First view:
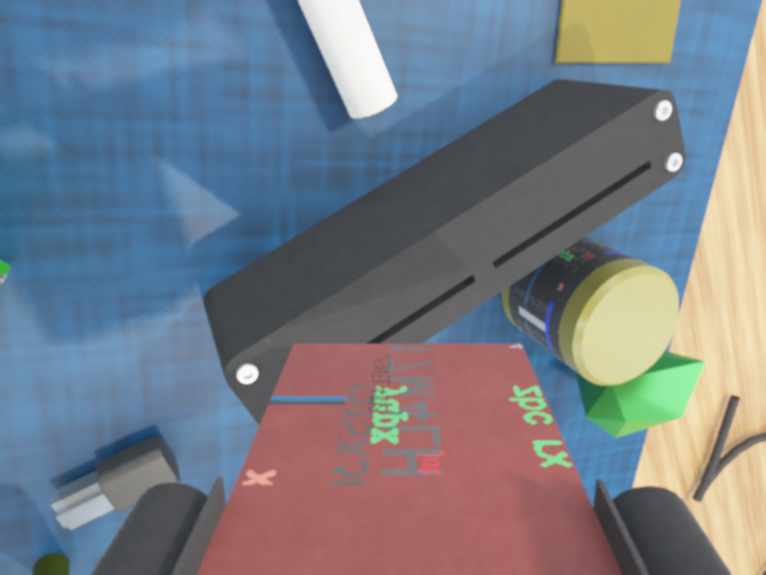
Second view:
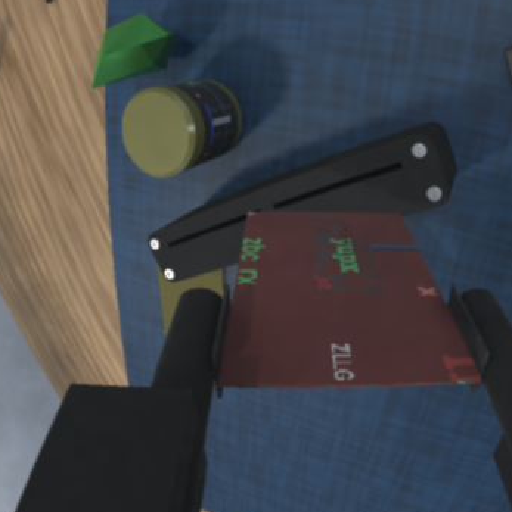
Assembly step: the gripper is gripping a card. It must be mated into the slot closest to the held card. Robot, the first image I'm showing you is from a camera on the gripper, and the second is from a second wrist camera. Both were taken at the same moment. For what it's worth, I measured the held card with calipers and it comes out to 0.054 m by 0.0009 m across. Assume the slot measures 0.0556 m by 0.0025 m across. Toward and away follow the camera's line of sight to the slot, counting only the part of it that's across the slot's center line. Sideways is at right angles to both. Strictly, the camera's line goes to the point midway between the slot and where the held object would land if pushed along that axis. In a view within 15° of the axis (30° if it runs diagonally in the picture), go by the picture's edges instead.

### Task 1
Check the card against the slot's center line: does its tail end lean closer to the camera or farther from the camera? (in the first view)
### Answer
Closer
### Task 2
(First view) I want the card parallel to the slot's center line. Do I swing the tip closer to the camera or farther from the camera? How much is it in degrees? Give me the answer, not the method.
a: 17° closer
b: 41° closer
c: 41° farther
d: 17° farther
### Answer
a
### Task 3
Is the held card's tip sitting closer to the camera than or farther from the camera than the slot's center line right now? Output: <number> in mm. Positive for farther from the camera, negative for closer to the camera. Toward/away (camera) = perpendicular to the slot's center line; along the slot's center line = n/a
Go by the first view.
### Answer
-6
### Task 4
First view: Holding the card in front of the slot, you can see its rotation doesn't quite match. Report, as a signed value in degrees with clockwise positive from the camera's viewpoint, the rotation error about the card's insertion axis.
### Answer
+26 degrees
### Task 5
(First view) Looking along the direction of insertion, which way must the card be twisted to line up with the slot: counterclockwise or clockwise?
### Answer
counterclockwise
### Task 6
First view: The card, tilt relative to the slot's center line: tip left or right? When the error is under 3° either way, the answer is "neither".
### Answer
Right
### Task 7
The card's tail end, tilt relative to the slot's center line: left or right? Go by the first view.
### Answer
Left
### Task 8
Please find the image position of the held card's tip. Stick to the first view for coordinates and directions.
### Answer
x=406, y=345
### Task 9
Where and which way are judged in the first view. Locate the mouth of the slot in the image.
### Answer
x=389, y=332
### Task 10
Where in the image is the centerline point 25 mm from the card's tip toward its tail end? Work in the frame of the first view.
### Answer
x=407, y=397
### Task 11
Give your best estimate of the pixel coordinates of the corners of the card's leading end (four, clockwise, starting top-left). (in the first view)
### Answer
x=299, y=343, x=515, y=343, x=515, y=346, x=299, y=347
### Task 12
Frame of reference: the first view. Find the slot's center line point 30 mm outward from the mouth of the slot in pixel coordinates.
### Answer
x=439, y=389
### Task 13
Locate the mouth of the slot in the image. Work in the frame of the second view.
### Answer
x=334, y=186
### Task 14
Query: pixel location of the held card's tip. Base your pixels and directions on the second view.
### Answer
x=324, y=213
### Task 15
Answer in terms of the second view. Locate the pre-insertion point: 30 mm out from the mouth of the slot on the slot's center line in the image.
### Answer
x=305, y=209
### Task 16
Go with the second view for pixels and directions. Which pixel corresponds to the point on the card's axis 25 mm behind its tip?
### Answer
x=330, y=245
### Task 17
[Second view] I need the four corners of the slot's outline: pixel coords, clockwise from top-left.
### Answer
x=272, y=204, x=400, y=161, x=403, y=168, x=275, y=209
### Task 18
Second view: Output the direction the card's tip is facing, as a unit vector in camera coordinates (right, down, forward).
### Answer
[0.00, -0.55, 0.83]
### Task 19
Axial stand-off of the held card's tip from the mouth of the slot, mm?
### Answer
17 mm
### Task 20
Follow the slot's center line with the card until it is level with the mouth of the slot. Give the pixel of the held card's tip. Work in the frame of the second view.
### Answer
x=339, y=200
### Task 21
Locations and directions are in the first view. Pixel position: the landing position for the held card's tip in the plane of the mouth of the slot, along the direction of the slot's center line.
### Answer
x=381, y=316
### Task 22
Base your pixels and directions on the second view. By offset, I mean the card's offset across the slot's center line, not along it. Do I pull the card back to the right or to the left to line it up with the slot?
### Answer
left
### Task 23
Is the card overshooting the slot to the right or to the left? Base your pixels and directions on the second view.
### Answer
right
